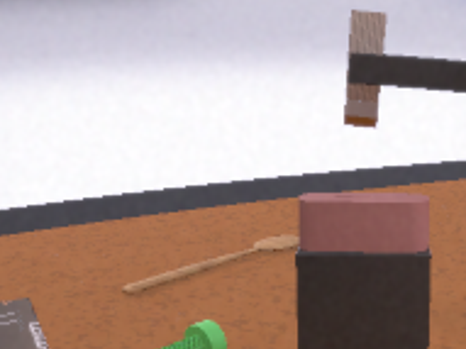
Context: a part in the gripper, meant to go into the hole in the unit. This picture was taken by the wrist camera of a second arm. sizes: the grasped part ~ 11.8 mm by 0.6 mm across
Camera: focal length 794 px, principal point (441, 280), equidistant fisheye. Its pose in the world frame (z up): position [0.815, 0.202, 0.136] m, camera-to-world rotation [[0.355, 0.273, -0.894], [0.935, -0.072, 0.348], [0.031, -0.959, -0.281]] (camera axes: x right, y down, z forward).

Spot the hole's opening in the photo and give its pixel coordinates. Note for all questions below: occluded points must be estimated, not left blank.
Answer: (354, 196)

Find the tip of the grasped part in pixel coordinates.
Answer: (360, 126)

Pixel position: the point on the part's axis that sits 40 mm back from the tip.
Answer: (368, 17)

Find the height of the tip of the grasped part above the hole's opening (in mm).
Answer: 25.0 mm

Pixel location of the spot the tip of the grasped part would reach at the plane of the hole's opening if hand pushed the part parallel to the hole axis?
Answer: (359, 196)

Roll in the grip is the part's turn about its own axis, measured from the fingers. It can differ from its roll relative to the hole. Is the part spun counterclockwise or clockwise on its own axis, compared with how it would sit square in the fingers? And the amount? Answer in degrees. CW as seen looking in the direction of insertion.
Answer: Hard to tell from this view: probably between 10° clockwise and 24° counterclockwise. A closer look or another angle would help.

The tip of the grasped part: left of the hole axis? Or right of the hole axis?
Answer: Right

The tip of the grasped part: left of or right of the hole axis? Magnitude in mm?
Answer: Right, 1.8 mm

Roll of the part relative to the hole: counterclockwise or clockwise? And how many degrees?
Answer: Unclear from this view: somewhere between 10° clockwise and 24° counterclockwise. I'd look again from closer, or from another side.

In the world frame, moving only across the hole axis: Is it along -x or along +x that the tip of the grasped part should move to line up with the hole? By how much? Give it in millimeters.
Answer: Can't tell exactly from this view: somewhere between 9.0 mm -x and 4.0 mm +x. A closer look or another angle would help.

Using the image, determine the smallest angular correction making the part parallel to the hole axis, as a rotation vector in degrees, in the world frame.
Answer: [-2, -19, 0]

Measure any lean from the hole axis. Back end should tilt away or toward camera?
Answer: away

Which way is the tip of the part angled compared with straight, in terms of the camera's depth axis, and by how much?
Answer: Away from the camera, 19°

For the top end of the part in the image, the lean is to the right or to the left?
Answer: right

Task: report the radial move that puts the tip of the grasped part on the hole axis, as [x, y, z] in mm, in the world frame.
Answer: [-0.6, -1.7, 0.0]

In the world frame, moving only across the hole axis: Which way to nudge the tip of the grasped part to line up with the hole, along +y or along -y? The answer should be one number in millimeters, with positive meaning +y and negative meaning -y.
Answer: -1.7
